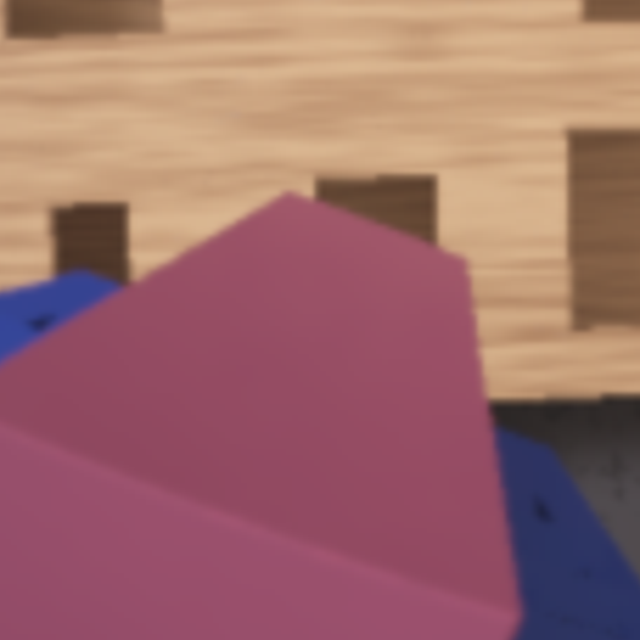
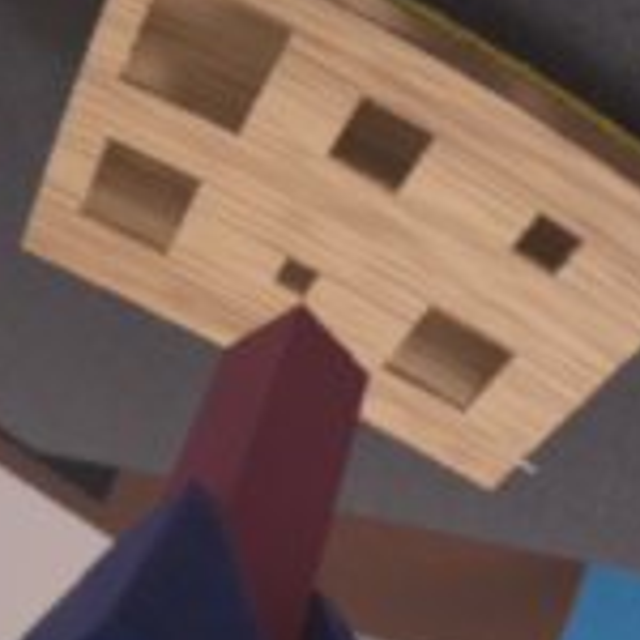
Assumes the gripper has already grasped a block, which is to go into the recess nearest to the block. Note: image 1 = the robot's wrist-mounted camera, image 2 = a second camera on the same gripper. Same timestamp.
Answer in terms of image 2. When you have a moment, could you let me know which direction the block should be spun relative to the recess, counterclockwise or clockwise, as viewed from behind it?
Counterclockwise
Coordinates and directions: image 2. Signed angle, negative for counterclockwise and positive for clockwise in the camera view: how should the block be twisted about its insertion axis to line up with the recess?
-23°
